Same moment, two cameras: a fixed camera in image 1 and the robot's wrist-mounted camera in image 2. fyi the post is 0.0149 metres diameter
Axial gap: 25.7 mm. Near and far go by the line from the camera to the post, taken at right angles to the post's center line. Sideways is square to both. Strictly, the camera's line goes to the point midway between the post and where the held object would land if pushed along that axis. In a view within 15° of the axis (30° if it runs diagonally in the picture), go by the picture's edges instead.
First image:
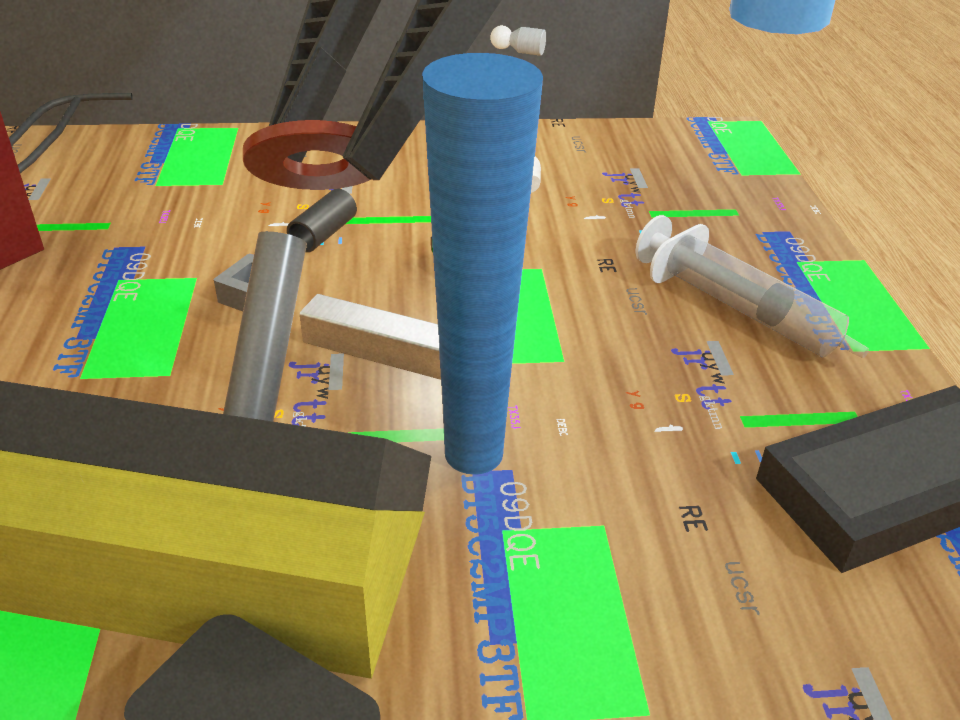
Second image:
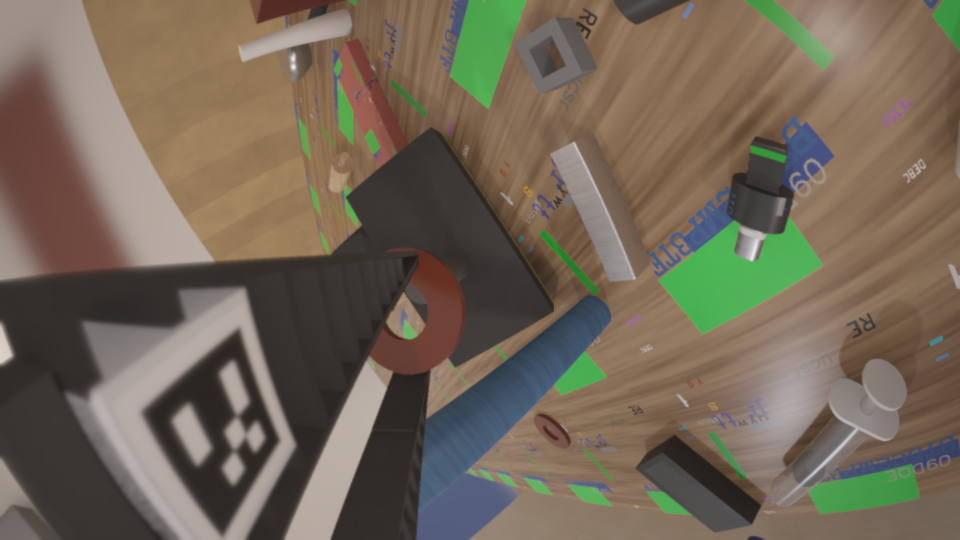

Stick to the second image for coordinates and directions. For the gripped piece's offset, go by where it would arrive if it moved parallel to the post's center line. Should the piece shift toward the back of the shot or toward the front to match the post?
Toward the back

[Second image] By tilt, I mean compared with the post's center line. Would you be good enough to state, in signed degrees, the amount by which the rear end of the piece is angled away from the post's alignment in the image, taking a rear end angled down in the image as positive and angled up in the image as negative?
-12.6°
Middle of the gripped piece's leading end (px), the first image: [316, 163]
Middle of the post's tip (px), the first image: [282, 239]
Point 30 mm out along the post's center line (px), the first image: [300, 146]
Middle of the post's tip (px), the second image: [420, 286]
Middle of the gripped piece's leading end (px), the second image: [407, 310]
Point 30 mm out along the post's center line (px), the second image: [390, 303]
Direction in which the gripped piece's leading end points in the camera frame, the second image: [0.30, 0.04, 0.95]
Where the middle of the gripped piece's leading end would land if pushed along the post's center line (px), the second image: [431, 295]
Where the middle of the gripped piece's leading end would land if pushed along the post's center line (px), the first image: [301, 242]

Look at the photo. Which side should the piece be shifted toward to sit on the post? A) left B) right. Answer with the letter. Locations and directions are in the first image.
A

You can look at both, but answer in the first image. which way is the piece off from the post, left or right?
right
